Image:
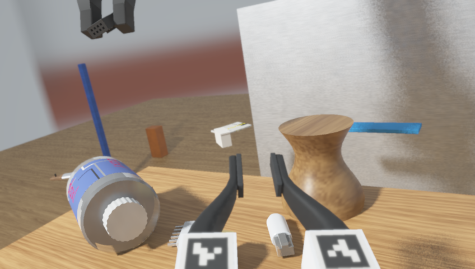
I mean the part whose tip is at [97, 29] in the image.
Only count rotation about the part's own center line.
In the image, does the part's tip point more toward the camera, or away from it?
toward

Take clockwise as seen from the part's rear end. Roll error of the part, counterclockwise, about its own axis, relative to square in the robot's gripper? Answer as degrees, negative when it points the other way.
-19

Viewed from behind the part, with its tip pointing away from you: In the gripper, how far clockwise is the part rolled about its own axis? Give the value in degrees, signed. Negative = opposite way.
19
